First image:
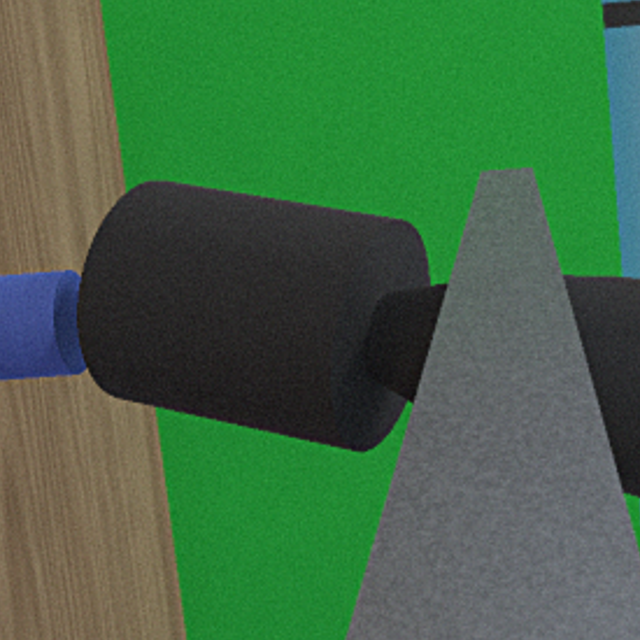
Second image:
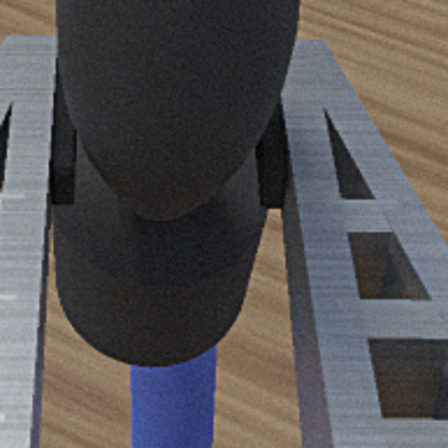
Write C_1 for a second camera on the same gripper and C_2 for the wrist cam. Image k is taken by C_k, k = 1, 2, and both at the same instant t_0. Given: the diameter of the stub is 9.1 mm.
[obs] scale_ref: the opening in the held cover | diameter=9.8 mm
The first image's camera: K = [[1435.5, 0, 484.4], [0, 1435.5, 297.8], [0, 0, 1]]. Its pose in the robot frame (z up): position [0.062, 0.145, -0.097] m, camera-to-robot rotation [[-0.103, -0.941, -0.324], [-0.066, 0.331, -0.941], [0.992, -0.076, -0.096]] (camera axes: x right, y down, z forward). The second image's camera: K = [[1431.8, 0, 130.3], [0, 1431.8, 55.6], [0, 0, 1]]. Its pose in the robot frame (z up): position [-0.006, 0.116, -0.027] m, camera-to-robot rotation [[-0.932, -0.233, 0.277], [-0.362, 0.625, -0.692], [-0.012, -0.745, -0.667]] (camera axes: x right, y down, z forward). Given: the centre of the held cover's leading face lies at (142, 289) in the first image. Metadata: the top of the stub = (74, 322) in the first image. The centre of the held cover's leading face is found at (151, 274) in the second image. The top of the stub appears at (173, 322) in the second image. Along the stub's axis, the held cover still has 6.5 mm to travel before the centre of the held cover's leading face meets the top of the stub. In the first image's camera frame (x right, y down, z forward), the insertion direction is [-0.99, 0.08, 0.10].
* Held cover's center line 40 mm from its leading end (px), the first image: (588, 375)
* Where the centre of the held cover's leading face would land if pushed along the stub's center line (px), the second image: (151, 315)
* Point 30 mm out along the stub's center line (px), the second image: (176, 110)
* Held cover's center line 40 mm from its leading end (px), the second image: (169, 87)
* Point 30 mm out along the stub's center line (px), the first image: (416, 296)

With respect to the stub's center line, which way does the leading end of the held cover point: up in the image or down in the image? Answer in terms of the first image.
Up

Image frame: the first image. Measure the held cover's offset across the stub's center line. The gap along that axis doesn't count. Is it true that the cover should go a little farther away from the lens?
Yes

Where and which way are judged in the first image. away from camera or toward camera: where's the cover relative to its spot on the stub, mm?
toward camera, 0.6 mm

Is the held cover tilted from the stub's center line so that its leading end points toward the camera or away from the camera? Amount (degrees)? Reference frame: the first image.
Away, 13.9 deg

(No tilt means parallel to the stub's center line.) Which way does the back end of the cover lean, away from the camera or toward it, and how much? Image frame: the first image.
Toward the camera, 13.9 degrees.
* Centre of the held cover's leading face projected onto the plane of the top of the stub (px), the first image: (69, 295)
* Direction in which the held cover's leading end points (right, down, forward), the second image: [-0.02, 0.48, 0.88]

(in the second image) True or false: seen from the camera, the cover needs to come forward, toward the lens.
True

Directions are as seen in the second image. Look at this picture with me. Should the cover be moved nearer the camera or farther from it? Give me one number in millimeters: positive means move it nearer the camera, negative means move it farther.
+1.0 mm
